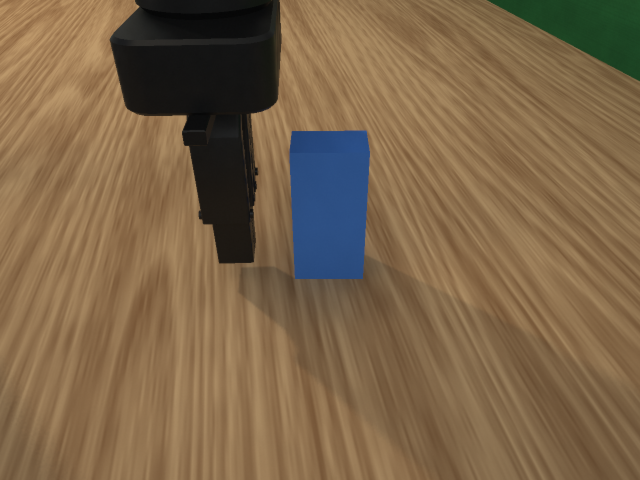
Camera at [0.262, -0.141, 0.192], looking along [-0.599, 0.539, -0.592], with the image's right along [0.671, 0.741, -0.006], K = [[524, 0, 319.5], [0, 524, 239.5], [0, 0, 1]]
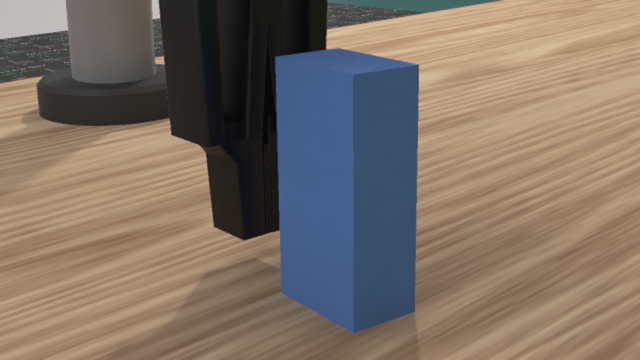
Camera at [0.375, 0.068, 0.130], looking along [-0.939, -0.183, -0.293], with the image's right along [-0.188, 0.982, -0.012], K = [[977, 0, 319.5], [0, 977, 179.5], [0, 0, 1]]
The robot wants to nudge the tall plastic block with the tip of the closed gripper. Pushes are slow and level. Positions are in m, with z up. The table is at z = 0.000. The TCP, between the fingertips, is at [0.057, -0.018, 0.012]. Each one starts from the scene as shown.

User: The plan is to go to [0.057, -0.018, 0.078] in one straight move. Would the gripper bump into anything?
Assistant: No

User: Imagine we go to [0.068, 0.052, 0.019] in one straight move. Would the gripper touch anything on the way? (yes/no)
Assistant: yes

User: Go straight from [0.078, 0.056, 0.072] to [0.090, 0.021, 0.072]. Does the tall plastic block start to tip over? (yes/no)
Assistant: yes

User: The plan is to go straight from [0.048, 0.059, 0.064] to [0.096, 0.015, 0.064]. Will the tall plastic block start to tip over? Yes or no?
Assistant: Yes

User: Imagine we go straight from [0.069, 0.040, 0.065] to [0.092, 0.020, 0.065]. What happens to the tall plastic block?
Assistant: It starts to tip over.

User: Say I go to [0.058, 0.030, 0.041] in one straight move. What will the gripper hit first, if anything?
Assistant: The tall plastic block

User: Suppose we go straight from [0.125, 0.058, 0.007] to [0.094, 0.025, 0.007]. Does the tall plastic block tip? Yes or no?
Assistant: No

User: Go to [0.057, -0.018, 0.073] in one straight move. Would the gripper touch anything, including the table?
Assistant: No.
